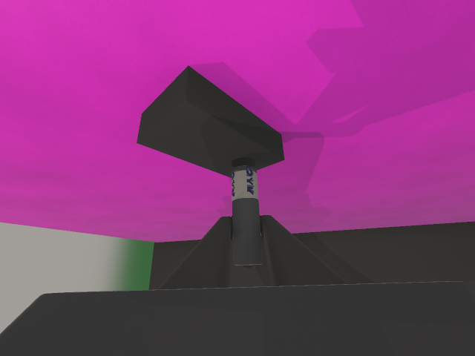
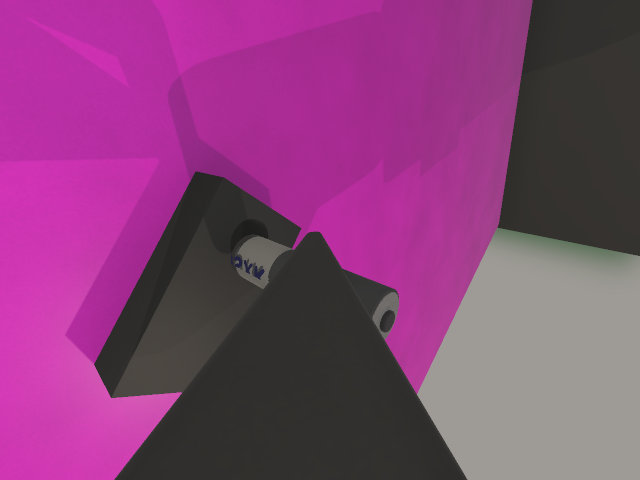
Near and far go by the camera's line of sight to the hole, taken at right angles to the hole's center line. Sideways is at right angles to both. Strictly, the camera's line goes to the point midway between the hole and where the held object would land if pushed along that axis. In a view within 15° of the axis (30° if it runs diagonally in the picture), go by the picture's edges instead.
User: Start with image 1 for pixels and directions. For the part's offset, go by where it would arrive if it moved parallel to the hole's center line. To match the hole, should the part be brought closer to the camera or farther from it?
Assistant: Farther
